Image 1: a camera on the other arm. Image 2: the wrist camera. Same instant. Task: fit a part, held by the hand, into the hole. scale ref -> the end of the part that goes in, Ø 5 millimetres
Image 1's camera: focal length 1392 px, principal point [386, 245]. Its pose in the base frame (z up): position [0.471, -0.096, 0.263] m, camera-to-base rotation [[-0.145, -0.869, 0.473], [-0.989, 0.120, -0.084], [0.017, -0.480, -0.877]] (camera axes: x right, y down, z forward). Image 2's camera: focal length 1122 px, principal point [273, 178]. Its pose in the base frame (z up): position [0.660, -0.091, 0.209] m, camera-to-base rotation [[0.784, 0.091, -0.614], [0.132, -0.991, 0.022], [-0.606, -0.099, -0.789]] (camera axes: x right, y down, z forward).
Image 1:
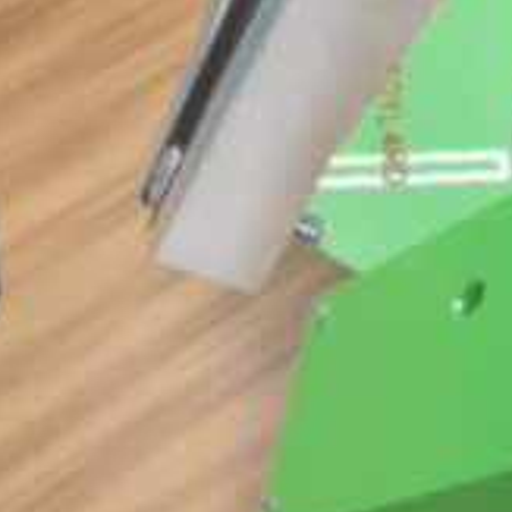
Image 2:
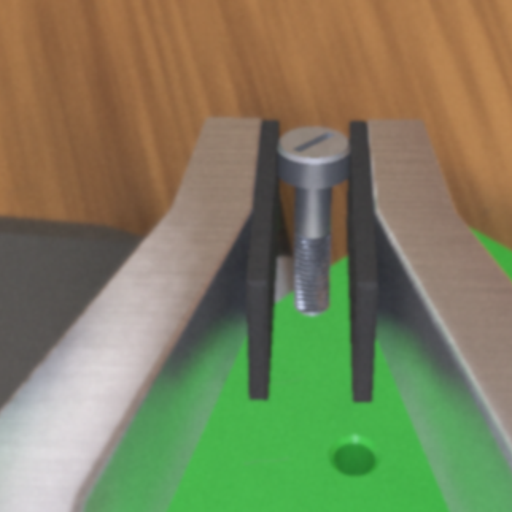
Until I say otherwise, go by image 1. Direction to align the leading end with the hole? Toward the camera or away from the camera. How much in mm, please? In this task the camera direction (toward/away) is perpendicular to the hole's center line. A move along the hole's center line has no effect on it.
away, 6.7 mm

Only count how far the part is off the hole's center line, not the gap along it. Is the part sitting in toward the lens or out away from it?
in

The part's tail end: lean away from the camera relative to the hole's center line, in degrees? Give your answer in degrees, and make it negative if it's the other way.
+2

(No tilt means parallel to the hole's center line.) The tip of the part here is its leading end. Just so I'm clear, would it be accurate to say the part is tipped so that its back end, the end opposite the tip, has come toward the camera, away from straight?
No

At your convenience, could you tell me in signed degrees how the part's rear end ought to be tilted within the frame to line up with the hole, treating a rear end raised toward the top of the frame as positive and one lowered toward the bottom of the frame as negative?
+6°

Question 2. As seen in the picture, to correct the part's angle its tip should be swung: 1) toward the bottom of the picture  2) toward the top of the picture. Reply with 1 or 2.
1

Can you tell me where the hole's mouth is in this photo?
[469, 298]

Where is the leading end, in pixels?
[319, 234]

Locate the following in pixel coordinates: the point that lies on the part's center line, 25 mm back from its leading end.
[163, 176]

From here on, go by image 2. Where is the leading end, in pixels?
[311, 305]

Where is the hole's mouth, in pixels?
[354, 455]

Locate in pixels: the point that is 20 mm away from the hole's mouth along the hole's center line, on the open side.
[359, 363]

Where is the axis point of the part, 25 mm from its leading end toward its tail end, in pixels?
[314, 144]

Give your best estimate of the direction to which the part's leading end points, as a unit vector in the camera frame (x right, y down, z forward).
[0.01, 0.87, 0.50]

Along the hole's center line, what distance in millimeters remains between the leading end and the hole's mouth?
31.2 mm

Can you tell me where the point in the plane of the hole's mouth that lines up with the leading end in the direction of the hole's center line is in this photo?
[309, 455]

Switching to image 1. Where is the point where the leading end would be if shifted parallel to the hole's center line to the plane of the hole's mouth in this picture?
[482, 317]
